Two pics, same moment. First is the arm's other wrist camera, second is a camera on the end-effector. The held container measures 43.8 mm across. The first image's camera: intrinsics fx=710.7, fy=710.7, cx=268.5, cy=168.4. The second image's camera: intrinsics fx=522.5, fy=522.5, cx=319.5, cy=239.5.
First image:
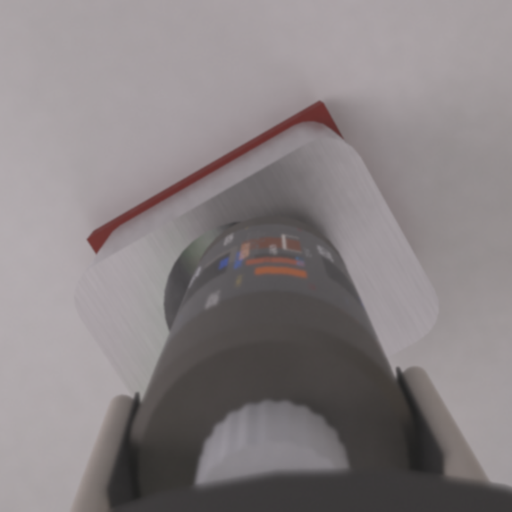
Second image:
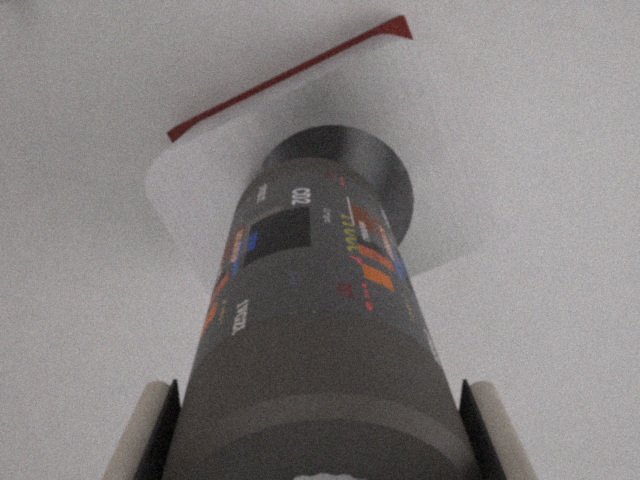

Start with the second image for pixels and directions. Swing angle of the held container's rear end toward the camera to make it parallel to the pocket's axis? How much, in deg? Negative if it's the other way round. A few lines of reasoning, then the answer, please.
If it were straight, the held container would be seen about 22° from end-on
It's seen about 25° from end-on
Its rear end leans 25 - 22 = 3° away from the camera, so its leading end points toward the camera
Answer: 3
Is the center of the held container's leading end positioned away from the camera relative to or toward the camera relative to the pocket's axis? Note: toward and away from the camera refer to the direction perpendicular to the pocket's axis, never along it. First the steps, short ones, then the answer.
The second image: leading end at (309, 227), pocket at (332, 206)
The first image: leading end at (271, 292), pocket at (248, 303)
Let g be the gap along the axis, d the offset away from the second image's camera, and s the offset to the right in the second image
s ≈ -6.6 mm
In the second image it looks 5.7 mm out along the axis: 0.34 g + 0.94 d + 0.06 s = 5.7
In the first image it looks -2.7 mm out along the axis: 0.34 g - 0.94 d + 0.05 s = -2.7
Solving: g = 5.5 mm, d = 4.5 mm
Answer: Away
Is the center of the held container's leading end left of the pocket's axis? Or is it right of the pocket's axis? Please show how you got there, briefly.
Leading end at (309, 227), pocket at (332, 206)
Gap along the axis ≈ 5.4 mm
Pushed straight in, it lands at (309, 221)
Its miss has a component of 22.1 px left
Scale that way ≈ 3.36 px/mm
Offset = 22.1 / 3.36 = 6.6 mm
Answer: Left
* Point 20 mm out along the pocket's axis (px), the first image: (249, 330)
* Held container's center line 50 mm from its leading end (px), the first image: (272, 360)
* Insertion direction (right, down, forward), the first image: [-0.04, -0.16, 0.99]
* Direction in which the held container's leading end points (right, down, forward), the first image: [0.00, -0.11, 0.99]
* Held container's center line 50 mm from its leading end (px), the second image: (314, 332)
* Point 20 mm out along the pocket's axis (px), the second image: (333, 232)
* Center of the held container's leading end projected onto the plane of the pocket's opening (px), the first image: (270, 286)
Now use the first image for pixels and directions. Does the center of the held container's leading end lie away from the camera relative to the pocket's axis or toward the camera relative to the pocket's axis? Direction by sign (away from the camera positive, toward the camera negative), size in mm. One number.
-4.6
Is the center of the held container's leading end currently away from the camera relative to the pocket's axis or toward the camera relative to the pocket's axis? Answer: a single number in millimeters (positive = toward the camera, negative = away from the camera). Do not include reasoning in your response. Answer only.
4.6
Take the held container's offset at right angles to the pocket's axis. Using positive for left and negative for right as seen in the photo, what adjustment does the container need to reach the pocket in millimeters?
+6.6 mm
